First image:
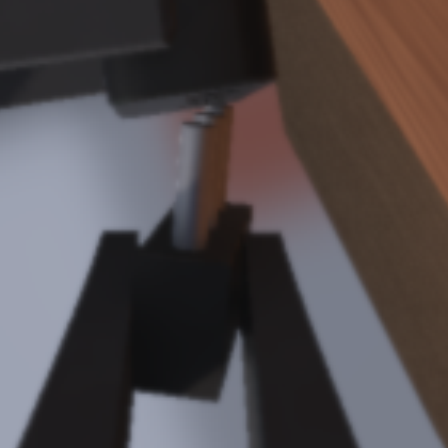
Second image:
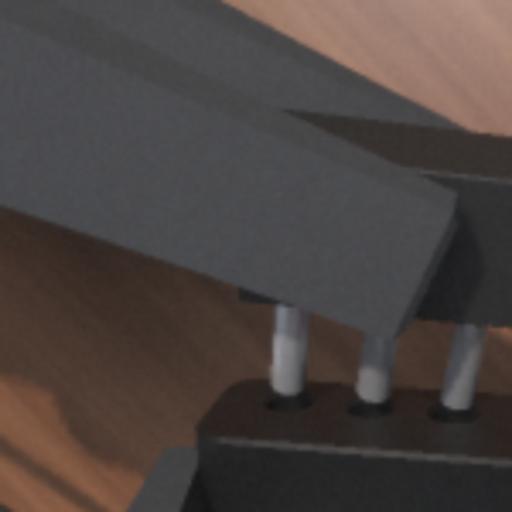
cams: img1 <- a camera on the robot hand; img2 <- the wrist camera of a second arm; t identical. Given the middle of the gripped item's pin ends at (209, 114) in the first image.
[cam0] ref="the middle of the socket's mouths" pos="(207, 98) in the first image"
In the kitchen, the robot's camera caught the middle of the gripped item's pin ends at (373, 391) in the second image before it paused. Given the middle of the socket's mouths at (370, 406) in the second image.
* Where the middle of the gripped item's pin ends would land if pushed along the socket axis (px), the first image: (207, 99)
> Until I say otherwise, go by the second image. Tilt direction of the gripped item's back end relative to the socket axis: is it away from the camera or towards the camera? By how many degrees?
14 degrees towards
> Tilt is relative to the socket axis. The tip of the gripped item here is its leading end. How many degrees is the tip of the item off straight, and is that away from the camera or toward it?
14°, away from the camera
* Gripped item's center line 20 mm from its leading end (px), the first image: (199, 245)
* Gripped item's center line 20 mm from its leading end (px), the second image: (390, 269)
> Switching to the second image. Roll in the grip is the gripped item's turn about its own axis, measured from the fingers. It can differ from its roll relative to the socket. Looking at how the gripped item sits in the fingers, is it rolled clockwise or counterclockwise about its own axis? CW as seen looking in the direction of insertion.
Counterclockwise
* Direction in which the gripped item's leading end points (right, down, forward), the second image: [-0.13, 0.75, 0.64]
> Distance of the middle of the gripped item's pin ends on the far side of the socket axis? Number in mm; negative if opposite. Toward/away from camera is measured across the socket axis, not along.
0.0
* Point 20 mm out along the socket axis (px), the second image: (368, 269)
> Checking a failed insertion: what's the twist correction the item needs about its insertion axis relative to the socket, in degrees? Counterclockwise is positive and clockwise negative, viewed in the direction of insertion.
-12°
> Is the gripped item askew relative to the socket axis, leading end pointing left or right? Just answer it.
Left
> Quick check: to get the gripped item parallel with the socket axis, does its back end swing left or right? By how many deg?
7 degrees left
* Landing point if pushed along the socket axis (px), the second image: (373, 406)
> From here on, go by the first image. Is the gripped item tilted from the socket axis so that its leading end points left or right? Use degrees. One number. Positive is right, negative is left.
13
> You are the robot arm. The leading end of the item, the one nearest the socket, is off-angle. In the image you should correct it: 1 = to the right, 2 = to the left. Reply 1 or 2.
2
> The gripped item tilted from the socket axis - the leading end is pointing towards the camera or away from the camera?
Towards
